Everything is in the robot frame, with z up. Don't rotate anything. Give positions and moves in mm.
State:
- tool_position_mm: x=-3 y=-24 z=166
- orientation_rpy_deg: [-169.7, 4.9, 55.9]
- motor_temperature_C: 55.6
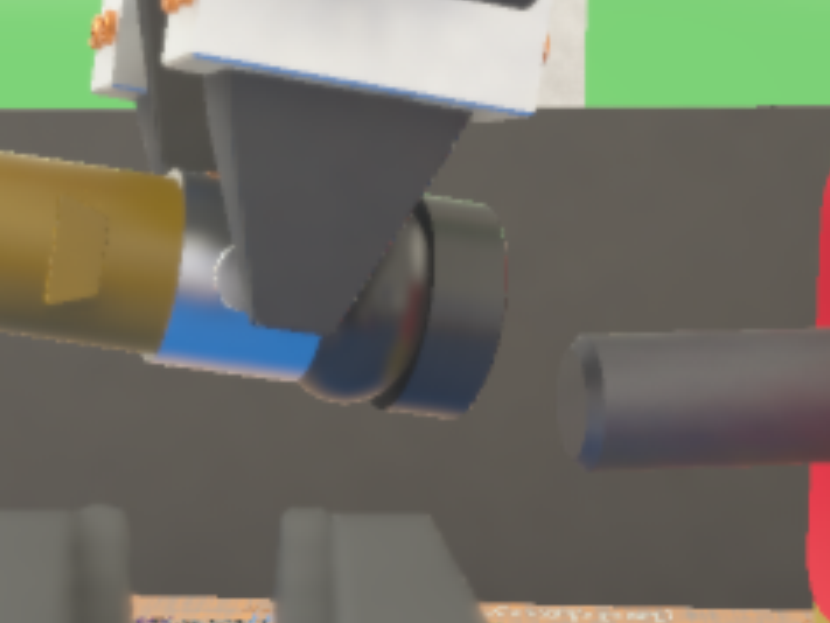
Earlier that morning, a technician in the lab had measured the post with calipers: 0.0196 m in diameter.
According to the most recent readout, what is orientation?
[-169.7, 4.9, 55.9]
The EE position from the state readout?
x=-3 y=-24 z=166
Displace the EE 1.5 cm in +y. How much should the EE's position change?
x=0 y=15 z=0
